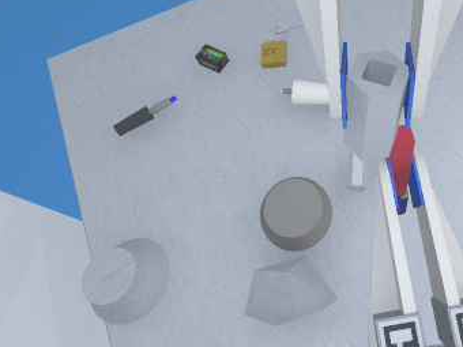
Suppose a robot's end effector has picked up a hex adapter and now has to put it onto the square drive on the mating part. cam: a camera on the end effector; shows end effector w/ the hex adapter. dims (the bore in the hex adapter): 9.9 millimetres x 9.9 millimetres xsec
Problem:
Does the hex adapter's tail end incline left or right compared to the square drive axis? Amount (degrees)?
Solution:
Right, 3.9°

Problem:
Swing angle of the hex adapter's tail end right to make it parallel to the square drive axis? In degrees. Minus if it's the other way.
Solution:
-3.9

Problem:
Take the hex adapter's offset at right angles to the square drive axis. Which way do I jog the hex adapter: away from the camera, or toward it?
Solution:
away

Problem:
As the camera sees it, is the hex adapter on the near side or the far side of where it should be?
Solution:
the near side

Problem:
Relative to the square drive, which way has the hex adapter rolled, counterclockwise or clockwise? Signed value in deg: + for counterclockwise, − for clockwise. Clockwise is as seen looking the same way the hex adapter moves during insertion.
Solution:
-28.8

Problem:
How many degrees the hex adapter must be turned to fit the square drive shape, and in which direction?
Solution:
28.8° counterclockwise
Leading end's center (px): [369, 139]
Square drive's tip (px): [401, 134]
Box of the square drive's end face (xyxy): [387, 124, 415, 146]
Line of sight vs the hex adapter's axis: 33.4°
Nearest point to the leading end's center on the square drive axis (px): [401, 133]
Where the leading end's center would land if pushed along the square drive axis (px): [369, 140]
